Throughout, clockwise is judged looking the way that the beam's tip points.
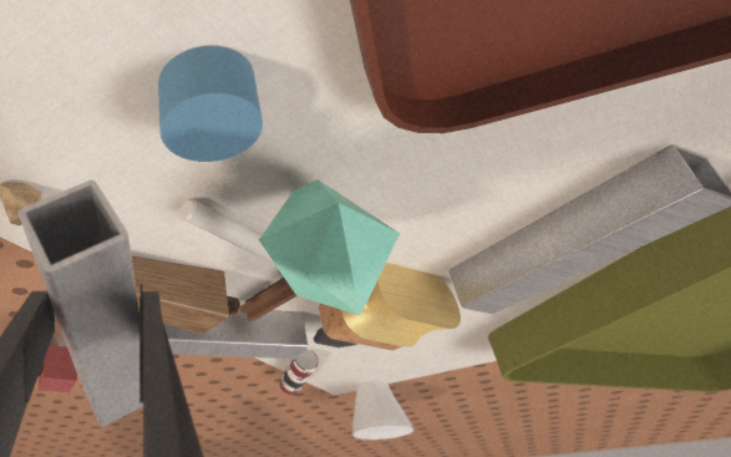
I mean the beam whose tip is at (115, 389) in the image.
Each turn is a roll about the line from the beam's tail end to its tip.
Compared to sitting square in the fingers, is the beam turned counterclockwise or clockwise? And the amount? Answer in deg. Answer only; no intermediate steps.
27° counterclockwise
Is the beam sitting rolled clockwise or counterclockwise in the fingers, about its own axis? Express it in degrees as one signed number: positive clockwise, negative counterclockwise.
-27
